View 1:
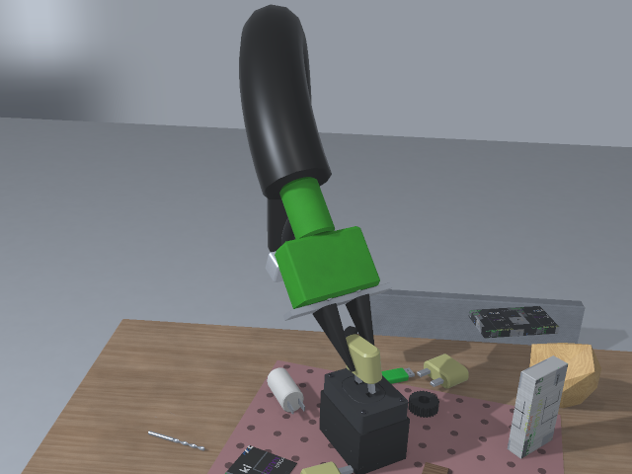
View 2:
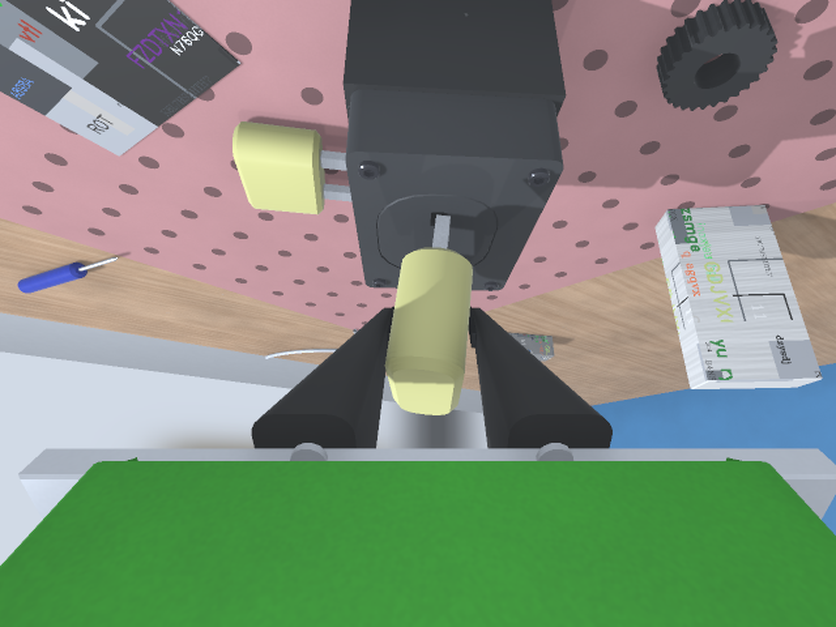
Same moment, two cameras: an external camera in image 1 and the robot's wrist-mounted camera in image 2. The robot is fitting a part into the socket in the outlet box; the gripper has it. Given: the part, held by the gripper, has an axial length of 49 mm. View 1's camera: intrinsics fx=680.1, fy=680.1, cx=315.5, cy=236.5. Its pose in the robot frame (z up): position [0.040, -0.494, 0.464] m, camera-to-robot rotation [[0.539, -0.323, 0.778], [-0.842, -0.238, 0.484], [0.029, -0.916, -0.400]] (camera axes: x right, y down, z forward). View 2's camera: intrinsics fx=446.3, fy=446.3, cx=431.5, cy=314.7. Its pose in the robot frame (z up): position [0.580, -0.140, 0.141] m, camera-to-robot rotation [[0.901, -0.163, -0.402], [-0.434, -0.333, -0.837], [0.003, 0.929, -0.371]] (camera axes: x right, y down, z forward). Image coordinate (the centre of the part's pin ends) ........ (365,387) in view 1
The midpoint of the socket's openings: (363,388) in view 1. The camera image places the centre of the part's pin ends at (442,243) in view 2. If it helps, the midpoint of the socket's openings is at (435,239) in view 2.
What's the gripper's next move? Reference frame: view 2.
Tilt the part's tail end 6 degrees to the right and 5 degrees away from the viewer, pivoting on its tip. Twist it 4 degrees clockwise, as seen from its tail end. Shift the part 2.1 mm to the left. Then slide it straight in.
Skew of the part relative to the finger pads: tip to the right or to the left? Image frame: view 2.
Right
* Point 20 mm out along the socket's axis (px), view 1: (364,371)
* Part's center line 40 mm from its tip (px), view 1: (361,351)
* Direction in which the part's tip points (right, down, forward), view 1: [0.11, 0.92, 0.39]
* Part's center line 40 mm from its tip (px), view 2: (427,364)
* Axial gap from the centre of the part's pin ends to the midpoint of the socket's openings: 1.4 mm
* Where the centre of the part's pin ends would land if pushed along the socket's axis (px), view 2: (442,239)
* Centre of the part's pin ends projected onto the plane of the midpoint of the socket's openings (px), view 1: (365,388)
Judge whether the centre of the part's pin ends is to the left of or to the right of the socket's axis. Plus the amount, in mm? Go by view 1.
Right, 1.8 mm
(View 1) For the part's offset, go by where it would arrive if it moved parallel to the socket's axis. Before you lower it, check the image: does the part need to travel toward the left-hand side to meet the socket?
Yes
